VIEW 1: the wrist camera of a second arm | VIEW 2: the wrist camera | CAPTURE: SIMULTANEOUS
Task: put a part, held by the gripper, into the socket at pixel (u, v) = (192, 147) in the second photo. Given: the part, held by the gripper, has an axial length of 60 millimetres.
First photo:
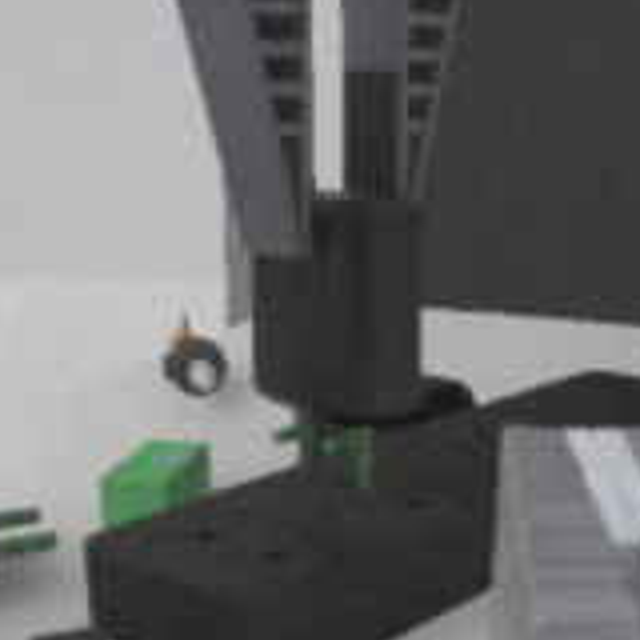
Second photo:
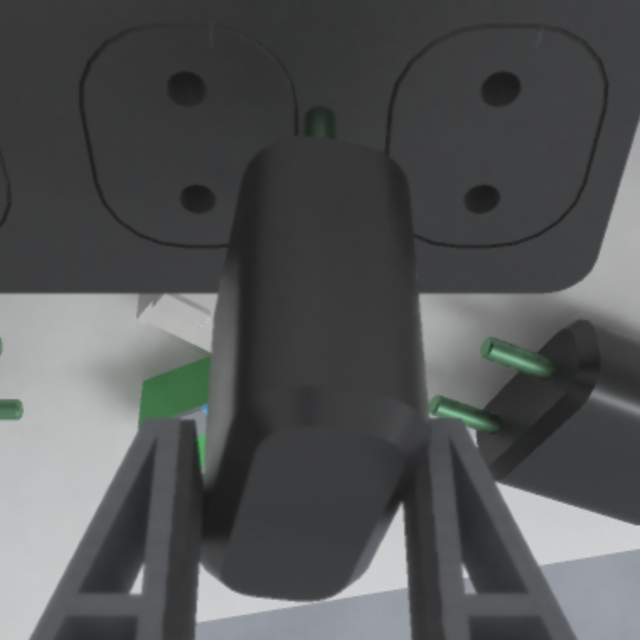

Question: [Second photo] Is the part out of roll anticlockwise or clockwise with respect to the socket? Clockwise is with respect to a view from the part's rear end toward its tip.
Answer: Clockwise

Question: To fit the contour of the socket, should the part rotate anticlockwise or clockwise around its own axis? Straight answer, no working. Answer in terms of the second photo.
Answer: Anticlockwise

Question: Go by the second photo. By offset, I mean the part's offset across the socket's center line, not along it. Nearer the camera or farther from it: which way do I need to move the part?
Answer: Farther from it.

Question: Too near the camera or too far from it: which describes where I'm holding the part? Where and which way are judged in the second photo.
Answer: Too near the camera.

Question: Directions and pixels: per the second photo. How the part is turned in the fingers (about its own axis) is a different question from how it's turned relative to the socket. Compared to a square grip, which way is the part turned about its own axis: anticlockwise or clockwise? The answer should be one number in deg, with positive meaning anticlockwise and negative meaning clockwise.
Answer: -12

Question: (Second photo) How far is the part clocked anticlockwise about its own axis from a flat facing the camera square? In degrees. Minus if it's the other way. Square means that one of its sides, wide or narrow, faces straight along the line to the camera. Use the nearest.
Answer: -12

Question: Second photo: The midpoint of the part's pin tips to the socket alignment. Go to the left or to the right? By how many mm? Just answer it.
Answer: Left, 16.4 mm

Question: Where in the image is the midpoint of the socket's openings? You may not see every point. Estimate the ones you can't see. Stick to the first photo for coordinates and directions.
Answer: (380, 493)

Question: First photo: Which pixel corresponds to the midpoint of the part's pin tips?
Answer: (334, 480)

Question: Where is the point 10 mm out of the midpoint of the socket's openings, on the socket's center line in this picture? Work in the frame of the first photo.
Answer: (381, 449)

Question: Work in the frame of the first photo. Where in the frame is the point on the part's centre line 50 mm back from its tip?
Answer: (333, 242)

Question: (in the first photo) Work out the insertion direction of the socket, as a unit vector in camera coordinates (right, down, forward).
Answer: [0.02, 0.92, 0.39]

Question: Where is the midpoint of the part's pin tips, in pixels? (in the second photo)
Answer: (304, 174)

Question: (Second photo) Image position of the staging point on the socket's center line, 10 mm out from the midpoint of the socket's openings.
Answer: (188, 191)

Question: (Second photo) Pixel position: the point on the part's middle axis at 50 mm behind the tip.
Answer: (305, 453)

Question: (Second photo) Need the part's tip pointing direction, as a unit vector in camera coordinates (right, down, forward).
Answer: [0.00, -0.82, 0.57]

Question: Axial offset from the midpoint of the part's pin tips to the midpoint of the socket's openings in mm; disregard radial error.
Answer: 7.0 mm

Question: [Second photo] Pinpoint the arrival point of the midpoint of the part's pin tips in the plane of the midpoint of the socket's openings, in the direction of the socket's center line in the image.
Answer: (304, 143)

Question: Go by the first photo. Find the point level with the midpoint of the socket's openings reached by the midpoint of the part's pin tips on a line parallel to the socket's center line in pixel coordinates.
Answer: (334, 512)
